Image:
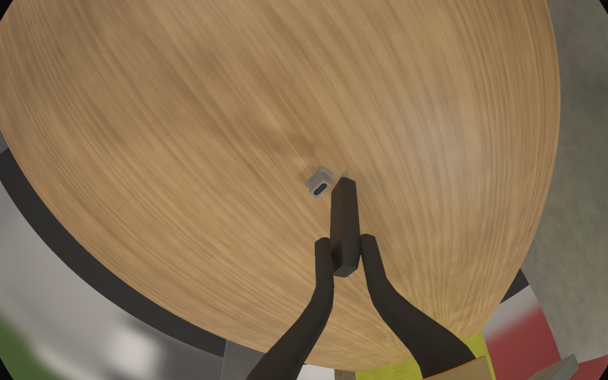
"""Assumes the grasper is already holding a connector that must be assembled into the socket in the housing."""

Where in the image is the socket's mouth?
(320, 189)
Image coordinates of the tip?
(342, 177)
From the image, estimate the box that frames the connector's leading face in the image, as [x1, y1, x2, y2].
[337, 170, 348, 183]
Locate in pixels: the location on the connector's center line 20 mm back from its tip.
(343, 209)
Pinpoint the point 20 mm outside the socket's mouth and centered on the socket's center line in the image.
(322, 215)
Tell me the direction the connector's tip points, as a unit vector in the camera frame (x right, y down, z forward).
[0.10, -0.68, 0.73]
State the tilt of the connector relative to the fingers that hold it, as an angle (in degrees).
9
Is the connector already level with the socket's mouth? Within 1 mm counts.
No
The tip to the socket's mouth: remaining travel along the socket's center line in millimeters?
6 mm
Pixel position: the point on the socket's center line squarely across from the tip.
(320, 197)
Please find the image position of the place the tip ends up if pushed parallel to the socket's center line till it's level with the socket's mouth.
(340, 170)
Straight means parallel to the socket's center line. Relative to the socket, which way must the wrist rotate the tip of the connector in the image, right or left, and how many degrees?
Left, 7 degrees
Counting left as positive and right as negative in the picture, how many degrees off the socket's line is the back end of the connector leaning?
7°
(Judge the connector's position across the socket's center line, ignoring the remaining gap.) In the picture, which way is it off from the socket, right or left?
right
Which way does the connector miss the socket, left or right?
right
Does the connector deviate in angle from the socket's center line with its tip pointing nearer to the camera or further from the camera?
Nearer
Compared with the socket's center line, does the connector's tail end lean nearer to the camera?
No
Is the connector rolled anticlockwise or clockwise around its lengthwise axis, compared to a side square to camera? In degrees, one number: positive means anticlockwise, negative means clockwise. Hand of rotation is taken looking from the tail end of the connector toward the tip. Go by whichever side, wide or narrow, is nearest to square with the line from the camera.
-29
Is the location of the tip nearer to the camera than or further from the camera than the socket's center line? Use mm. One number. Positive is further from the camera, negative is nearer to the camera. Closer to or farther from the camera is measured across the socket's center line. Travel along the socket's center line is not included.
-9
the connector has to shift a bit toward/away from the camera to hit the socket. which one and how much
away, 9 mm
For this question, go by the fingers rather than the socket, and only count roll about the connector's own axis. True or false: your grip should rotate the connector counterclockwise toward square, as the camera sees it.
True
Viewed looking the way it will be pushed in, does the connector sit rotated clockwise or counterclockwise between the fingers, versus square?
clockwise
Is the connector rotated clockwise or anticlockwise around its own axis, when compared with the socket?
Anticlockwise
